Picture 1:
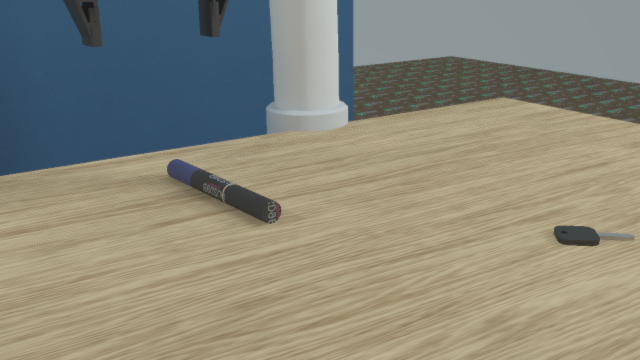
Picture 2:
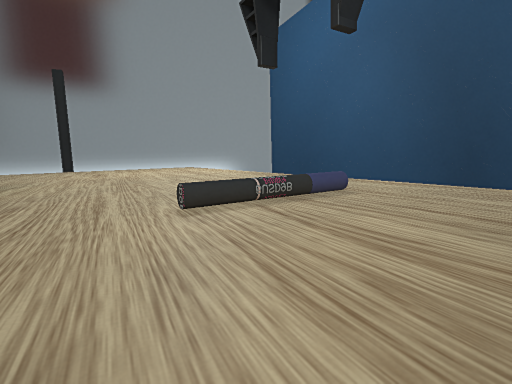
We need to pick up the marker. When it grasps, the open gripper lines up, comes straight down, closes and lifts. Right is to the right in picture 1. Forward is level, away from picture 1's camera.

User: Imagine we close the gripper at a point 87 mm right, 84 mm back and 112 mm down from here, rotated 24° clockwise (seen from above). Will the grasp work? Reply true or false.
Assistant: false
